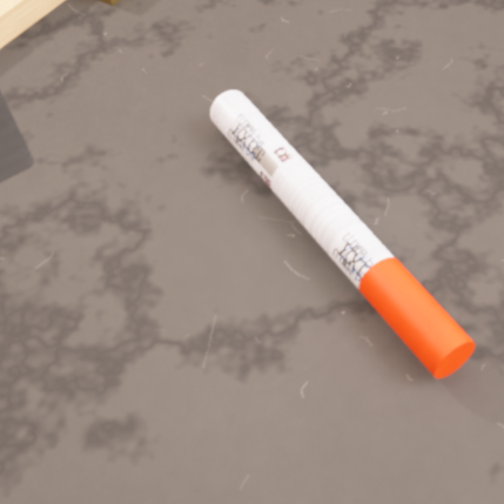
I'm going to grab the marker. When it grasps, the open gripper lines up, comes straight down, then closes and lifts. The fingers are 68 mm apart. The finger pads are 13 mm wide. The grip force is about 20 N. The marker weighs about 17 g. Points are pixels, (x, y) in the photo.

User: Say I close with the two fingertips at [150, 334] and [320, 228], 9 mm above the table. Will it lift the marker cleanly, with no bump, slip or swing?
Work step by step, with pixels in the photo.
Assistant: Way in: a finger hits the marker at [319, 195].
Answer: No.
